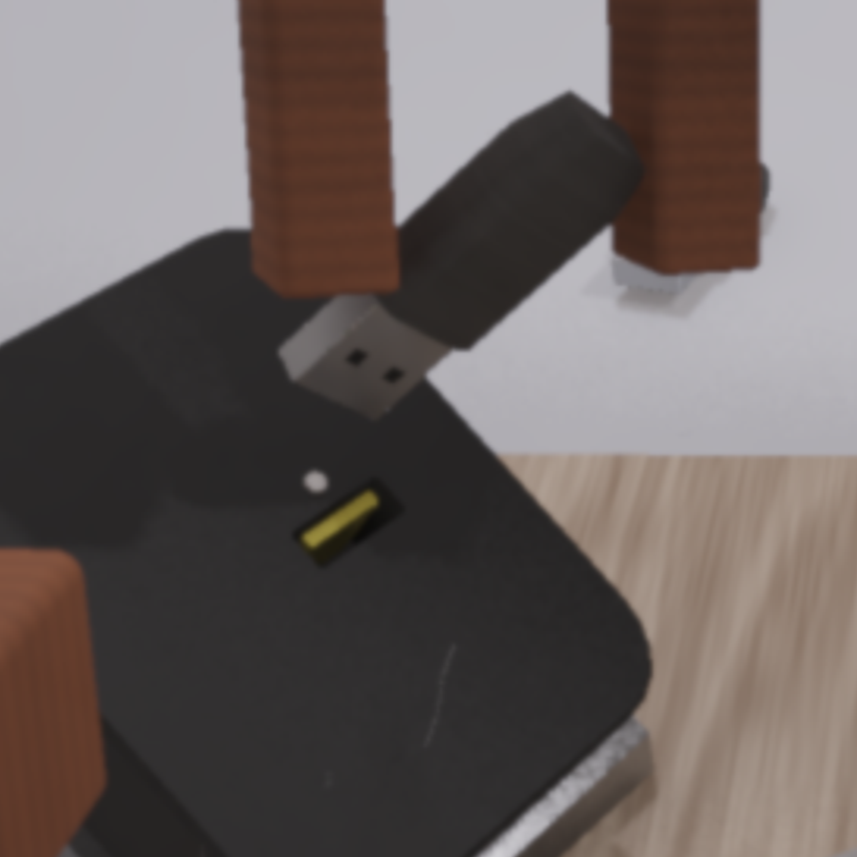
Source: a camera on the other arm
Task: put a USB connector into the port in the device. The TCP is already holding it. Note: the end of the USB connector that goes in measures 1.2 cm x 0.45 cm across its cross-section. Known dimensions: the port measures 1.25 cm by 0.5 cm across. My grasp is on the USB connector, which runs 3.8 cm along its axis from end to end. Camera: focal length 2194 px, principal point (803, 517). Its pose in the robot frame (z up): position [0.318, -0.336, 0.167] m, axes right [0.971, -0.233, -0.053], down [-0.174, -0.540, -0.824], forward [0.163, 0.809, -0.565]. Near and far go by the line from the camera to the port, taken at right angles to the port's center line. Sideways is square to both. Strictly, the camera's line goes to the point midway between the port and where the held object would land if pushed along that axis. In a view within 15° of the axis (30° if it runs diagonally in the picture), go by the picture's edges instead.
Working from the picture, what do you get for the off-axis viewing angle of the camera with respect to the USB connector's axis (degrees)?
68 degrees
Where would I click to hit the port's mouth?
(349, 521)
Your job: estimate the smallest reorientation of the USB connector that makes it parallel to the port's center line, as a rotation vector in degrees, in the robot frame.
[15, -21, -21]
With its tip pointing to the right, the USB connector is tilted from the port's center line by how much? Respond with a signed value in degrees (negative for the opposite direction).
-13
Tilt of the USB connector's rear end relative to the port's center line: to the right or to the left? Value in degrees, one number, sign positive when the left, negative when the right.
-13
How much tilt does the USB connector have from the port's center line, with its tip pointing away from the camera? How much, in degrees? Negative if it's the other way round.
-31
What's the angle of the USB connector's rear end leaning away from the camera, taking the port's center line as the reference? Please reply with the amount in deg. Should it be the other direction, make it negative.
+31
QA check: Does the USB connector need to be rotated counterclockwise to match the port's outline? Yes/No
Yes
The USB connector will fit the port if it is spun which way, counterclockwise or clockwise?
counterclockwise
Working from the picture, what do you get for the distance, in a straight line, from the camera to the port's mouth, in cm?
22.8 cm
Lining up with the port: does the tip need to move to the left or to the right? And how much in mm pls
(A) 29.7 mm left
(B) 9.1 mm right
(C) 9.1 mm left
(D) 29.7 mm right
B
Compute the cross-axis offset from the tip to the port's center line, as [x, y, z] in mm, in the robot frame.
[5.0, -5.5, -6.1]
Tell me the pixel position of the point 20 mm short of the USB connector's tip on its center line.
(472, 254)
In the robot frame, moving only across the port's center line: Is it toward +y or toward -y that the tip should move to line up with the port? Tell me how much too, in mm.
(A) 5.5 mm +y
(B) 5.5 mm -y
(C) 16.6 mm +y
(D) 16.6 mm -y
B
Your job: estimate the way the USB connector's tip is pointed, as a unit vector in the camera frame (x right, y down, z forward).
[-0.75, 0.61, 0.26]
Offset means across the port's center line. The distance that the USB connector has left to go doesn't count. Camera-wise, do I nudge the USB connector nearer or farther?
nearer
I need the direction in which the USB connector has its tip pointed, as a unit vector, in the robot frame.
[-0.79, 0.06, -0.61]
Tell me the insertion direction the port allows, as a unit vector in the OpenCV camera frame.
[-0.48, 0.46, 0.75]
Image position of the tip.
(327, 386)
